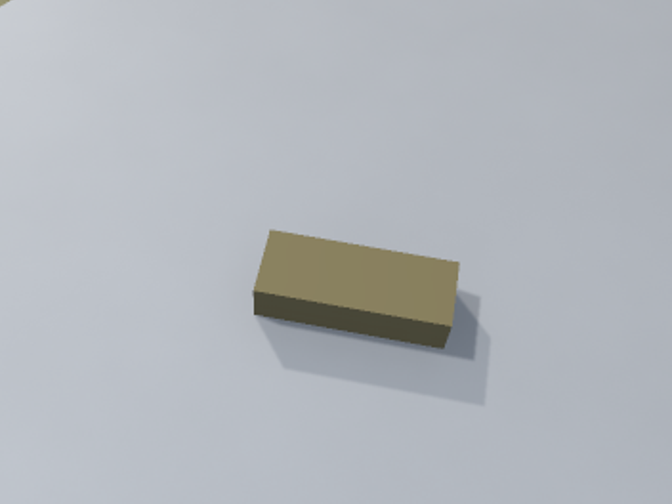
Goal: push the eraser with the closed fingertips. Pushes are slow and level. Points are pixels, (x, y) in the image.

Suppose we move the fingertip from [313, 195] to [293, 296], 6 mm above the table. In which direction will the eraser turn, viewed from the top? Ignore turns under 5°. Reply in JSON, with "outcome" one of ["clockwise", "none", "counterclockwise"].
{"outcome": "counterclockwise"}
